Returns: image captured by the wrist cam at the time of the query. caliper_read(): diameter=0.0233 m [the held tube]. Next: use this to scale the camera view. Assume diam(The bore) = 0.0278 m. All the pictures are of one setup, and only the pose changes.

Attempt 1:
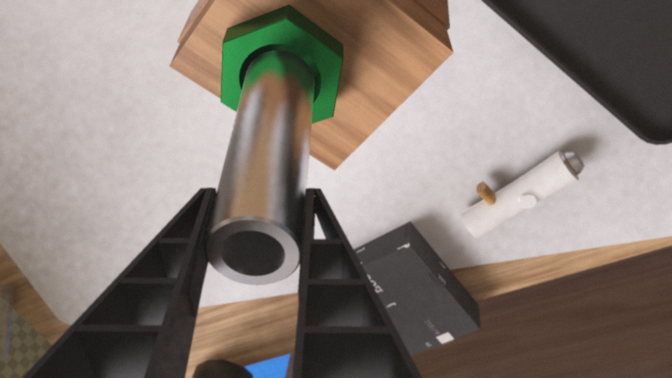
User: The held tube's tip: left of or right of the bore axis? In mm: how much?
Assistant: 0.0 mm
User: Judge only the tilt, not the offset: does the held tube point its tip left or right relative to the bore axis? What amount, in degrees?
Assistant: 0 degrees

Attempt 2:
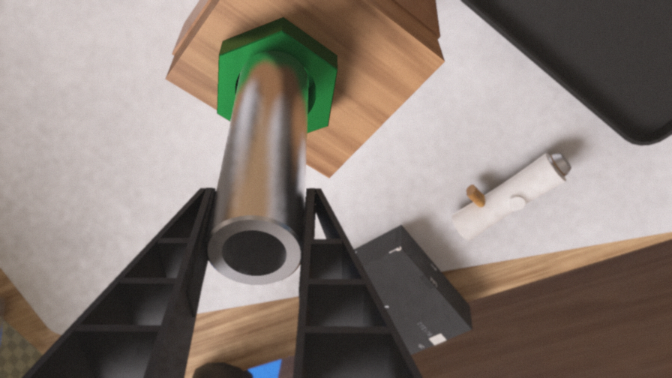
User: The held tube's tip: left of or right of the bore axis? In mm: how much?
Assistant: Left, 1.0 mm
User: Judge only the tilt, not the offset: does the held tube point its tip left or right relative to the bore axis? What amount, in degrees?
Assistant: 0 degrees

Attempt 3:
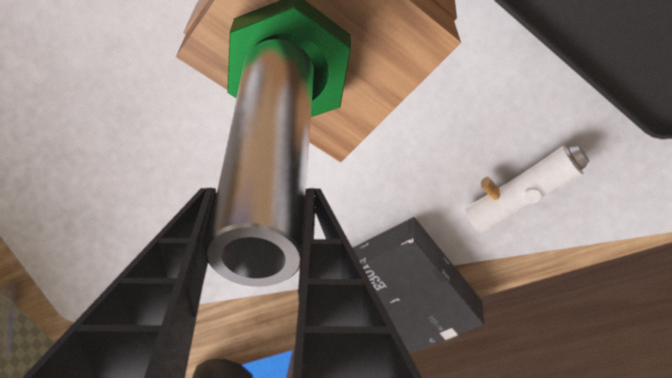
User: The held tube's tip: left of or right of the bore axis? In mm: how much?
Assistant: Left, 2.9 mm
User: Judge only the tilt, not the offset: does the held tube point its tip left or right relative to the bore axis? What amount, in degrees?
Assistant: Left, 1 degree

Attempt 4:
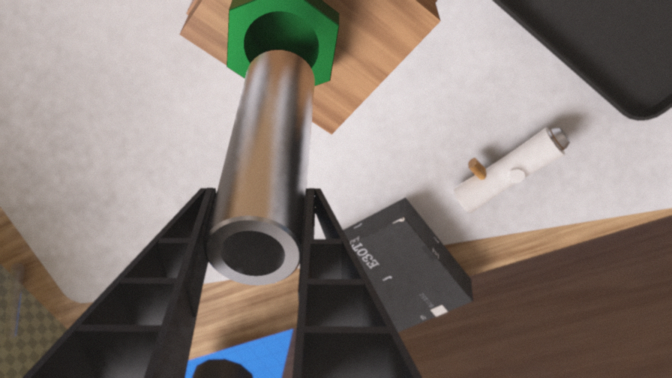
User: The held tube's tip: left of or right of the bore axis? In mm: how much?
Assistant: Right, 1.6 mm
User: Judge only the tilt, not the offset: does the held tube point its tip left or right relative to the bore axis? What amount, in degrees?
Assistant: 0 degrees

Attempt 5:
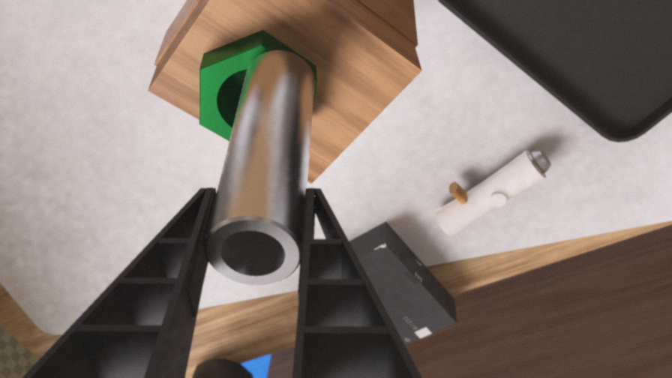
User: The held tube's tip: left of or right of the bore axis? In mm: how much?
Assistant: Right, 7.4 mm
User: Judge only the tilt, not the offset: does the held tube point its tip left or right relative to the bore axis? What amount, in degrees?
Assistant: Right, 3 degrees

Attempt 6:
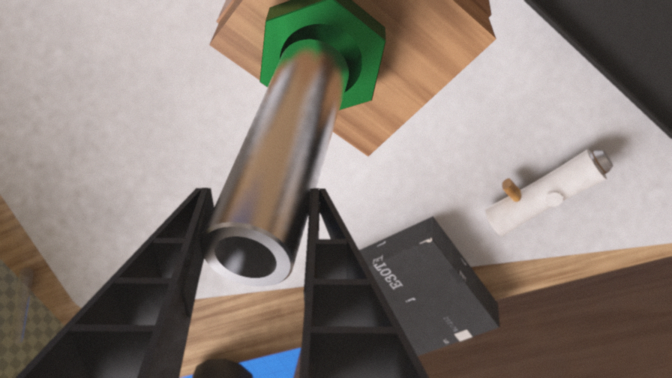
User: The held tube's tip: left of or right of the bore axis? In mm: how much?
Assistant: Left, 1.9 mm
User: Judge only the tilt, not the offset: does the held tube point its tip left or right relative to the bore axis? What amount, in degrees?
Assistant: Right, 7 degrees

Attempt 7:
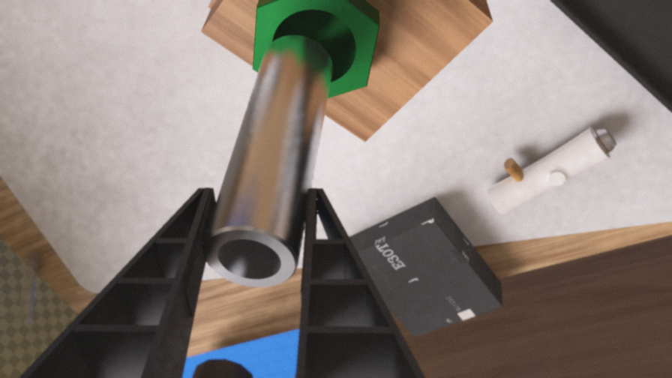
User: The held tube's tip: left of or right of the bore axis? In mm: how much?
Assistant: Left, 4.5 mm
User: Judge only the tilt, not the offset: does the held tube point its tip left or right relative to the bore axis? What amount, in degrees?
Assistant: Right, 3 degrees

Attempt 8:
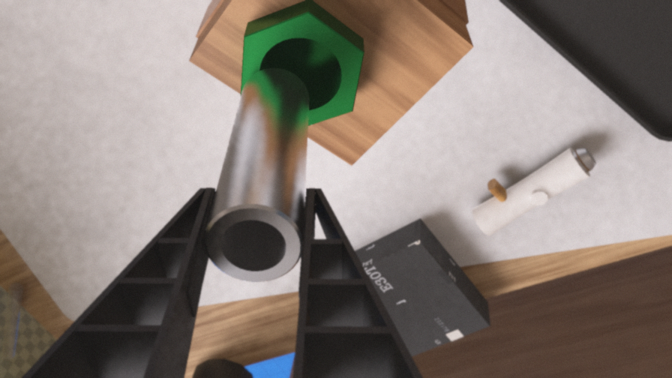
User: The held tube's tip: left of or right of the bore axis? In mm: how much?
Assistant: Left, 7.4 mm
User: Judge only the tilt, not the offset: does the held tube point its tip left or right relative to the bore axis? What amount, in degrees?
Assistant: Left, 1 degree
